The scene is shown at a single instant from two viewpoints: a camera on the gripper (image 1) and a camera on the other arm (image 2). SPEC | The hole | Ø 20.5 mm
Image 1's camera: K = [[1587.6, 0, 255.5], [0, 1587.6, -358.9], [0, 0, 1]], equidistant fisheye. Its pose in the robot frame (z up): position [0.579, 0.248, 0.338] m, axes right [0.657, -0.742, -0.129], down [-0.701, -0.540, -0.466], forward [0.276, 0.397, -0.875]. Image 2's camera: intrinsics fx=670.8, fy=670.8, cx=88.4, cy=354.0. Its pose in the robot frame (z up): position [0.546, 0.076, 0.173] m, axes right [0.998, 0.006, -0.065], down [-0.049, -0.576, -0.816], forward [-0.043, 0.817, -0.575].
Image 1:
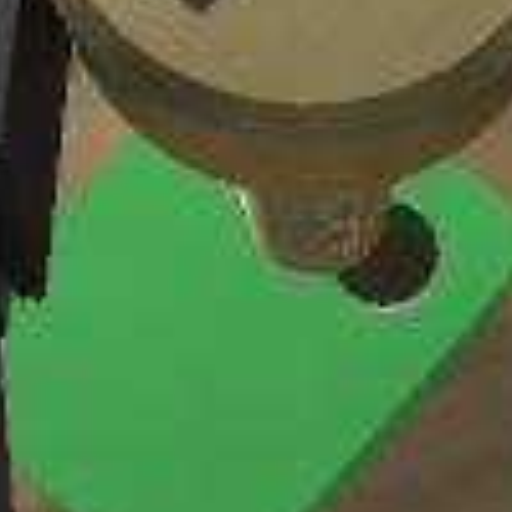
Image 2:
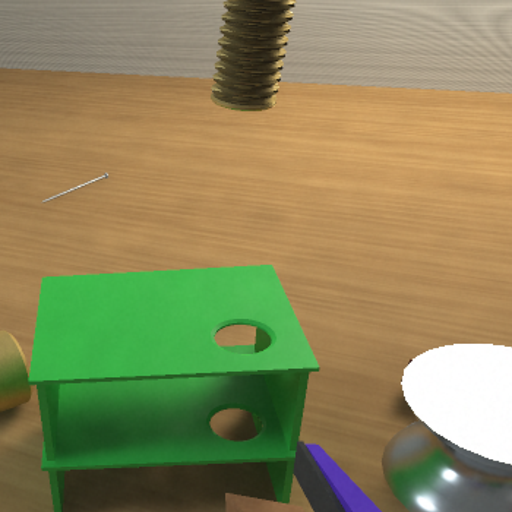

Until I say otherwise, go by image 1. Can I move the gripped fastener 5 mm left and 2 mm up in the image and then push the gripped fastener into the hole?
Not yet. That move goes the wrong way. Tilt the gripped fastener's tail end 5° left and 3° down in the image, pivoting on its tip. Move the gripped fastener 5 mm right and 2 mm up in the image. Then slide it straight in.
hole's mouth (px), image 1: [384, 252]
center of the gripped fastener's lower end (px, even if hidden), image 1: [313, 209]
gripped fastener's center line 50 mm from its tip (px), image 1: [312, 126]
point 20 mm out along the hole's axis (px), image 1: [378, 241]
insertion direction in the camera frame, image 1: [0.13, 0.47, 0.88]
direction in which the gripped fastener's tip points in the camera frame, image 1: [0.04, 0.51, 0.86]
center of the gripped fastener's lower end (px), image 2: [242, 101]
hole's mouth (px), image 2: [243, 335]
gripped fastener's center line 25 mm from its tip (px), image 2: [258, 8]
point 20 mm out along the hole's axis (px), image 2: [246, 288]
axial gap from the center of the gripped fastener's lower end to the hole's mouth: 82 mm
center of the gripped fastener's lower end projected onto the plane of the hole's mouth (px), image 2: [227, 332]
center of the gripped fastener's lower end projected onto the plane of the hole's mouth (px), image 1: [355, 264]
